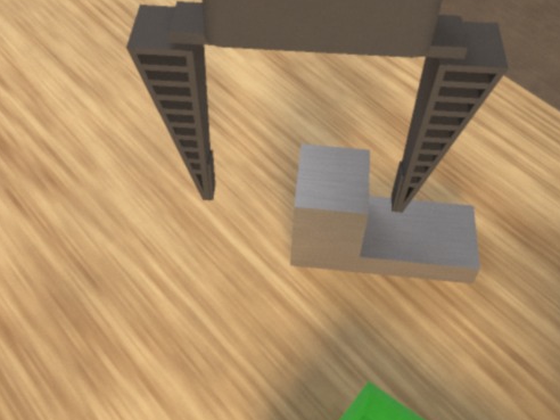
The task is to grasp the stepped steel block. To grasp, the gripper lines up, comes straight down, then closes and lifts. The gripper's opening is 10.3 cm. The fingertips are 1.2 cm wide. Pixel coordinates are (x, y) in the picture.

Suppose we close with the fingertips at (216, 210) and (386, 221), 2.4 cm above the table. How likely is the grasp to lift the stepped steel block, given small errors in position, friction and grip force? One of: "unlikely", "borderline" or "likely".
likely
